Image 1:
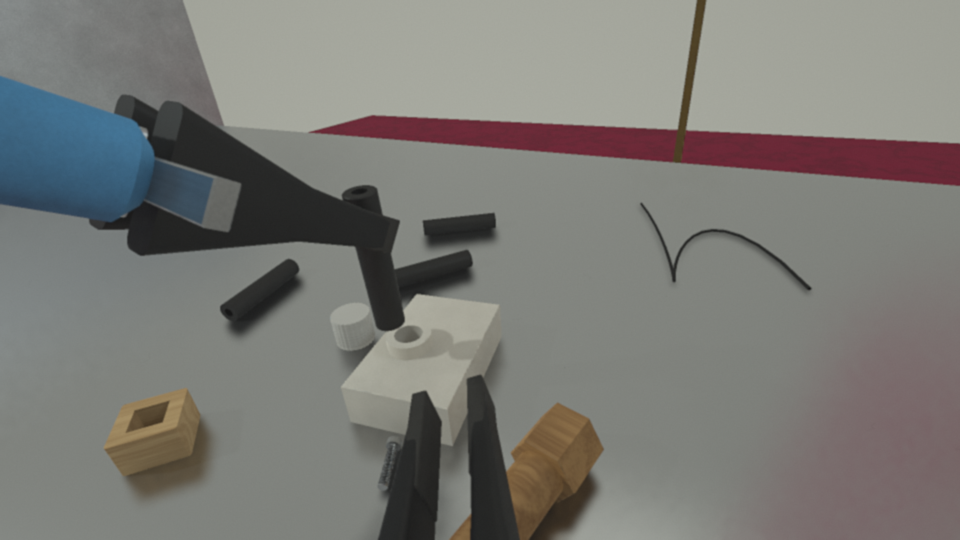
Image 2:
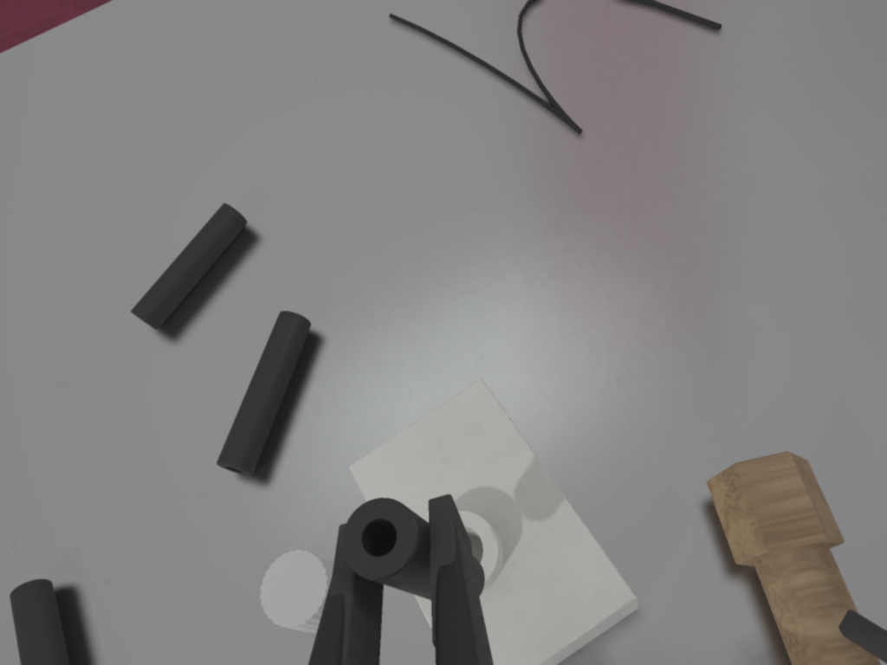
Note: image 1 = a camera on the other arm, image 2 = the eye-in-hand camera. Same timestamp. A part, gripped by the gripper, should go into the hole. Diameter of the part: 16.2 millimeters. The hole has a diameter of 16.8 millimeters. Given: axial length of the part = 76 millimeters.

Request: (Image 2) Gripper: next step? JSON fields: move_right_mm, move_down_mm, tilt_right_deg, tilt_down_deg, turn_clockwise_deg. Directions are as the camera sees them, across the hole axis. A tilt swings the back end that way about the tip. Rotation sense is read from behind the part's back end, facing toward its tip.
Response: {"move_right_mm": -4.2, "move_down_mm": -11.7, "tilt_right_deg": -2, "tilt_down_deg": -3, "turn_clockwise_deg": 0}
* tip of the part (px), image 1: (390, 321)
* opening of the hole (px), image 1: (408, 333)
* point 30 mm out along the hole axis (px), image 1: (400, 290)
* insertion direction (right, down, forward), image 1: [0.06, 0.88, 0.48]
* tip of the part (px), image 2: (458, 579)
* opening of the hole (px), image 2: (458, 551)
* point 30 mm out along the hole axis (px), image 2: (433, 530)
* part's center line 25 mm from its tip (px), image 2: (438, 568)
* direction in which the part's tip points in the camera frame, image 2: [0.23, 0.43, 0.87]
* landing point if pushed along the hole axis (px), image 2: (471, 587)
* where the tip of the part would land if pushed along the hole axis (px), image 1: (395, 346)

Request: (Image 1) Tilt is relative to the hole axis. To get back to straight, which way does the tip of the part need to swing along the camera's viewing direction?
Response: Toward the camera

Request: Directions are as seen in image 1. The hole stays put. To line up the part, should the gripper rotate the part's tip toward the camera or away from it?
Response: Rotate the tip 3° toward the camera.

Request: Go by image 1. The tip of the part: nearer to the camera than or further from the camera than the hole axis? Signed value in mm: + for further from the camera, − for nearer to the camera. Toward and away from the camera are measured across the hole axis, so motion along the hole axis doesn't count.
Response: -9
